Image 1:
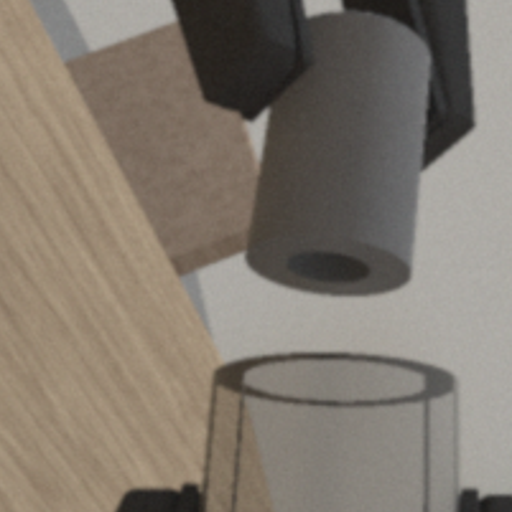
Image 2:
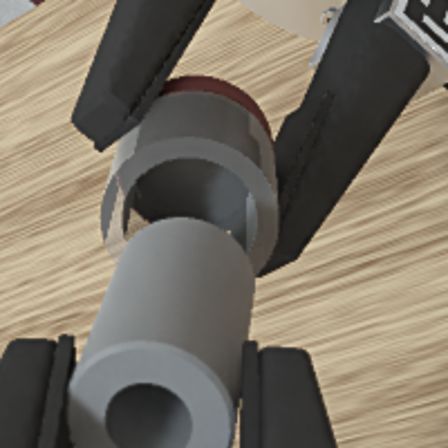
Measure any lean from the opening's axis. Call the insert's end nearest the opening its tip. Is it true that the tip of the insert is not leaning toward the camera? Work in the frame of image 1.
No

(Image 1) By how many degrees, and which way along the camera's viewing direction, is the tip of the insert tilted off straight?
3° toward the camera

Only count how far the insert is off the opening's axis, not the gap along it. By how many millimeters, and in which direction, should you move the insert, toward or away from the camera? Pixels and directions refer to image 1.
1.6 mm toward the camera

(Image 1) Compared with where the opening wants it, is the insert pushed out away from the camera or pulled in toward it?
Pushed out

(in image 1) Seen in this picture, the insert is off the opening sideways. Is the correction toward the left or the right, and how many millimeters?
Toward the right, 1.3 mm

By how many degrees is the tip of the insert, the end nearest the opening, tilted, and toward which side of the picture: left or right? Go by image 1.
4° to the left

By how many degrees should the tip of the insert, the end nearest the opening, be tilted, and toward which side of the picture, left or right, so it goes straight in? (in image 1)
4° to the right
